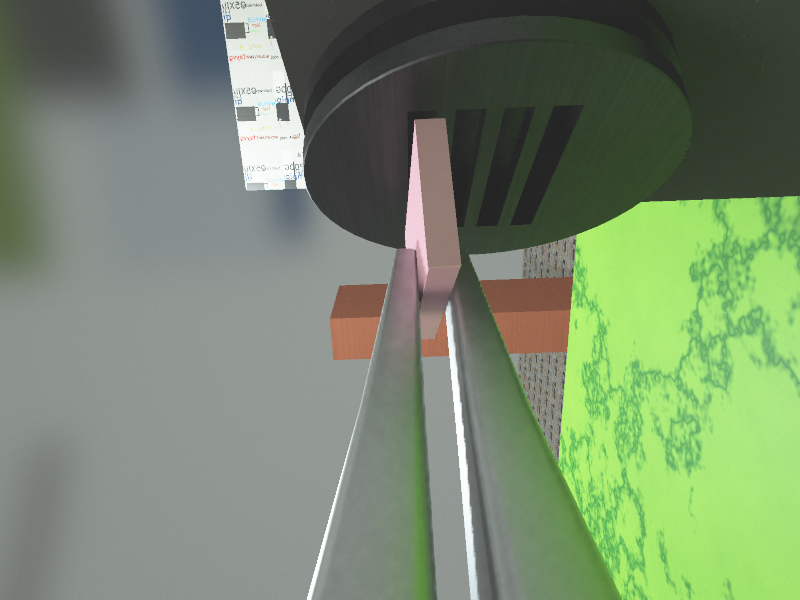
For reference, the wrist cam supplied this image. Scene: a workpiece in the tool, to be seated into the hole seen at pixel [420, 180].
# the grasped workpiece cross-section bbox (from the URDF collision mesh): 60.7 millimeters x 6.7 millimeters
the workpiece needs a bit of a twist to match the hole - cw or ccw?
ccw
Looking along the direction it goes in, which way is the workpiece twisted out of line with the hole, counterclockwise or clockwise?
It's twisted 3° clockwise out of line.
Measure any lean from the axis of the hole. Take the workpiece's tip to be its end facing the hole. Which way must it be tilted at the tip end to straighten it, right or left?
right
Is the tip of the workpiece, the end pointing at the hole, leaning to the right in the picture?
No
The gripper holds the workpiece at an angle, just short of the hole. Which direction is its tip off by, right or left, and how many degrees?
Left, 2 degrees
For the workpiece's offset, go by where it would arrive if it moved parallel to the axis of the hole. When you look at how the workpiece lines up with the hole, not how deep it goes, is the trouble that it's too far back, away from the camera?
No
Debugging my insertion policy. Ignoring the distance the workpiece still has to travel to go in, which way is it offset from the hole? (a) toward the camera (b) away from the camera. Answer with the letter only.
a
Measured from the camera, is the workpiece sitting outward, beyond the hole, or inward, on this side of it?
Inward
